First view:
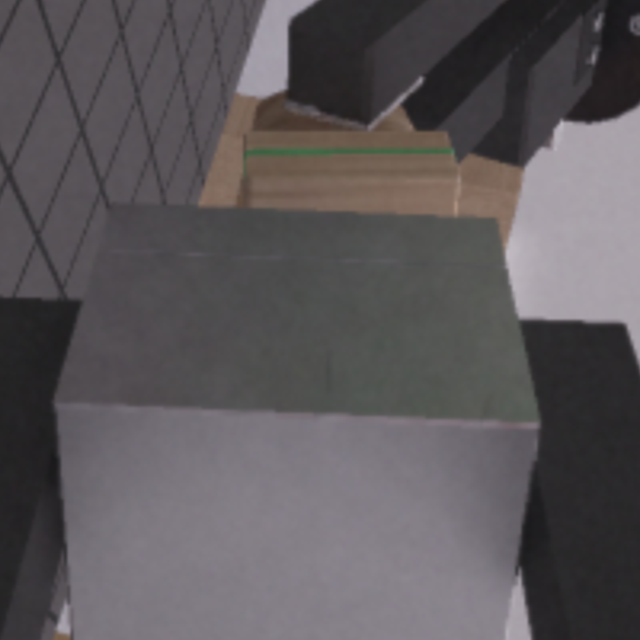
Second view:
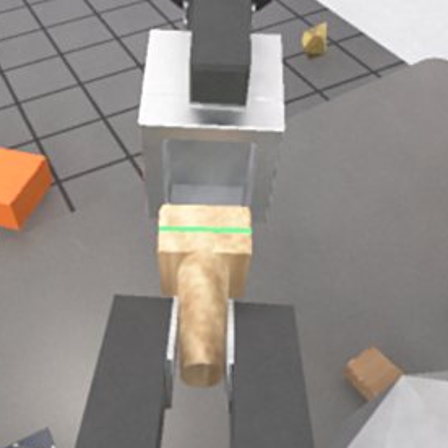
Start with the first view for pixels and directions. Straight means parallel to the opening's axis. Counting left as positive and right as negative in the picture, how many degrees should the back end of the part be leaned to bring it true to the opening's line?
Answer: -5.2°
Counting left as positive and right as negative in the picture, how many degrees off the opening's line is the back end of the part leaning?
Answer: 5.2°
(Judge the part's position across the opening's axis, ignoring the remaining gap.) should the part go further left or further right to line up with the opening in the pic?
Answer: further left
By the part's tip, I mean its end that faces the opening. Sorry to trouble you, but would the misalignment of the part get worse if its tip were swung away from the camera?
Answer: Yes
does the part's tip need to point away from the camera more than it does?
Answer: no
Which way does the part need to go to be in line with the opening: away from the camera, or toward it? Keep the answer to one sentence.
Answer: It needs to go toward the camera.
